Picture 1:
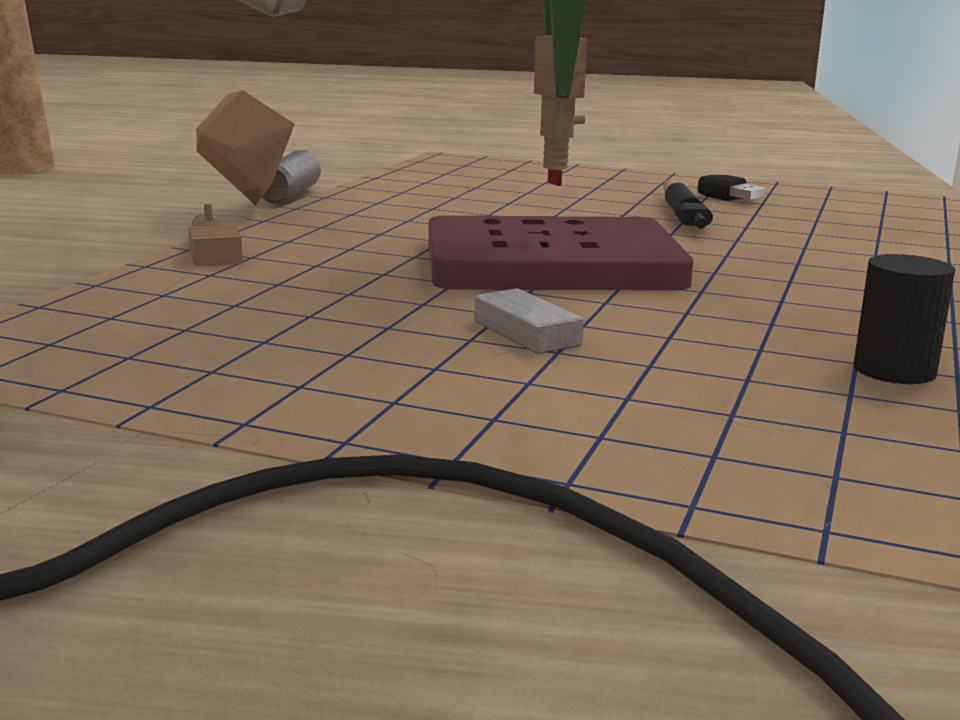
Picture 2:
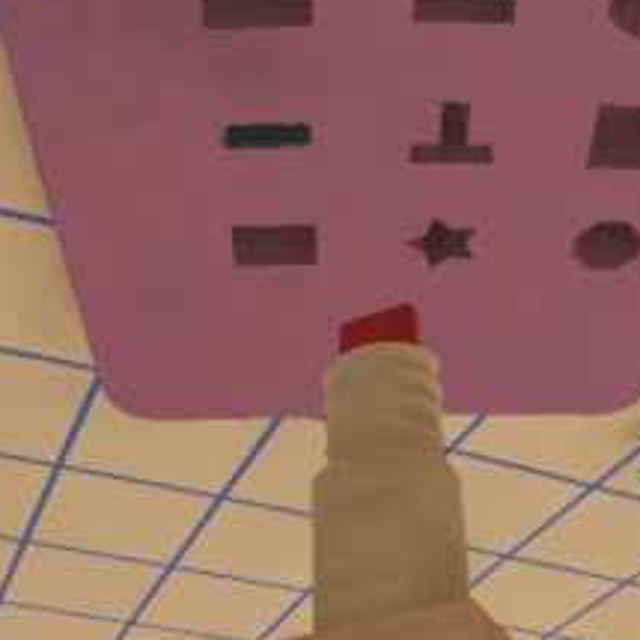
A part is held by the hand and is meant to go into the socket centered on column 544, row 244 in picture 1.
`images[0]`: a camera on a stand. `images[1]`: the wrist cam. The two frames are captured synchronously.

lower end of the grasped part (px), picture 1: [554, 184]
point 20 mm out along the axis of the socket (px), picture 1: [547, 189]
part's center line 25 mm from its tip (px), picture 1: [557, 114]
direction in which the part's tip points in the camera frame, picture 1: [-0.02, 0.94, 0.34]
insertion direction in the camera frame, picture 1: [-0.02, 0.94, 0.34]
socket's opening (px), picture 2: [266, 136]
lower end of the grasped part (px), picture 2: [378, 317]
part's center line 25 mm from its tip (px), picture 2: [390, 569]
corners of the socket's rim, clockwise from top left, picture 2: [222, 127], [309, 124], [310, 144], [224, 147]
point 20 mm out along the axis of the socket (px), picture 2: [265, 292]
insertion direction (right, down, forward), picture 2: [0.01, -0.91, 0.41]
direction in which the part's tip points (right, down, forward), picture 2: [0.01, -0.91, 0.41]
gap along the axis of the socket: 19.9 mm
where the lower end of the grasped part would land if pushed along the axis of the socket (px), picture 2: [368, 162]
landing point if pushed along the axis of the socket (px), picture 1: [551, 238]
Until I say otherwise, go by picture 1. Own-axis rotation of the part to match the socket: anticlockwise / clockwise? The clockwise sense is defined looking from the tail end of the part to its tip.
clockwise
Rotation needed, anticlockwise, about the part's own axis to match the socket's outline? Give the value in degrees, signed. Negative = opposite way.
-27
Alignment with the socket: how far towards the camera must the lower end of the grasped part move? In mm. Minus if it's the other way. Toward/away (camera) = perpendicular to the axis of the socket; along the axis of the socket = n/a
10.3
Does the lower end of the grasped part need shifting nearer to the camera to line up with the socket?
yes
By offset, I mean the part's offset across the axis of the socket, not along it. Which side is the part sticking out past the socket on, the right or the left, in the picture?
right
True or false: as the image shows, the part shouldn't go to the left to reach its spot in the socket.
False
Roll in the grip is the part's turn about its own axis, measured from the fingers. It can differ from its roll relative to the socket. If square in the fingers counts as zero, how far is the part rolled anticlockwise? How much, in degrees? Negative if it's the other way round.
29
